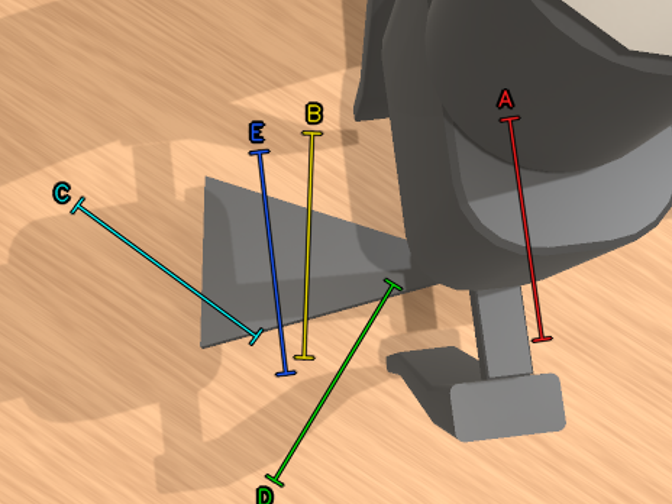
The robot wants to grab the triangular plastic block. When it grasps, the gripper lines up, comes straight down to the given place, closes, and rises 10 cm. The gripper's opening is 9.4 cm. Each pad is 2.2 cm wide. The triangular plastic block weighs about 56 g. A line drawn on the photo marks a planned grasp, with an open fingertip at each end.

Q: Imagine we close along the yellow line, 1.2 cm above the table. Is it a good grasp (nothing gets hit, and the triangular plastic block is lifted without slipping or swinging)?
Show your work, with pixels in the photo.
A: Open fingertips: (304, 357) and (312, 133)
Way in: clear.
The fingers overlap it by 0.3 cm from their tips.
Width at the pads: 5.0 cm
Once gripped, the pads press on it about 15° from head-on.
Weight: about 56 g
Center of mass: (298, 265), 0.4 cm horizontally from the middle of where it's gripped
The pads can hold that.
Answer: Yes.
